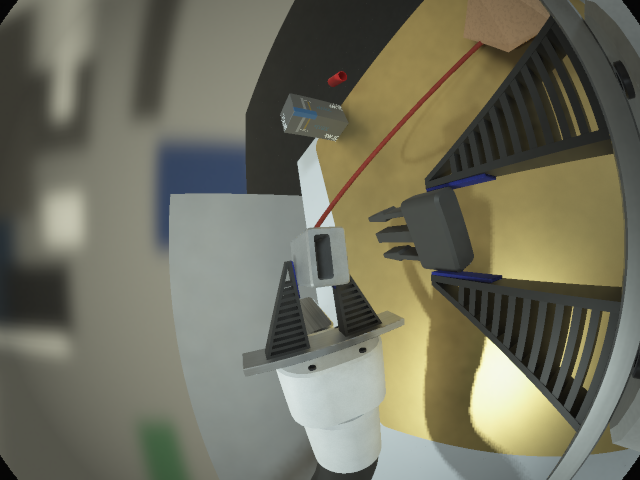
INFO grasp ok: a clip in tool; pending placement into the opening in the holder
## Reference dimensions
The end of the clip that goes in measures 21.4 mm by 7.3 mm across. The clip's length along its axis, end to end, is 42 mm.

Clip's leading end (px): (382, 234)
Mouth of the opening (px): (323, 256)
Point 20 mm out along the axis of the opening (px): (339, 252)
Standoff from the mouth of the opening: 24.3 mm
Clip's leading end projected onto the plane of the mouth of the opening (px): (358, 242)
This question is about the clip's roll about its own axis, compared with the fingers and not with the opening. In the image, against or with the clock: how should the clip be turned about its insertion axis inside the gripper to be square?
with the clock
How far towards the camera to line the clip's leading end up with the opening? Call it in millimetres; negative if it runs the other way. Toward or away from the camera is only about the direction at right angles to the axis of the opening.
20.5
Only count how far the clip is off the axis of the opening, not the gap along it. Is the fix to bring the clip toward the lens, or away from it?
Toward the lens, 20.5 mm.
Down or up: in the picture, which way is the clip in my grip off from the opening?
up
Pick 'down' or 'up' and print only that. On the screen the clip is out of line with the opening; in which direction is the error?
up
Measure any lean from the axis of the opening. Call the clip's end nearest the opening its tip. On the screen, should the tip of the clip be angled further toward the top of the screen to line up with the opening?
No
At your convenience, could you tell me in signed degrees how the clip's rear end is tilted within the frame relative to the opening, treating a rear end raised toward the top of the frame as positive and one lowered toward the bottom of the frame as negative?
-8°
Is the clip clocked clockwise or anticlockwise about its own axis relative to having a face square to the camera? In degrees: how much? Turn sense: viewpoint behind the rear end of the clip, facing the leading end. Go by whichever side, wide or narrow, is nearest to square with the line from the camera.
Anticlockwise, 22 degrees
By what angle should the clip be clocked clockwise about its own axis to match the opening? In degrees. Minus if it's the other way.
22
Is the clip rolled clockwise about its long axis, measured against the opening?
No
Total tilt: 8 degrees
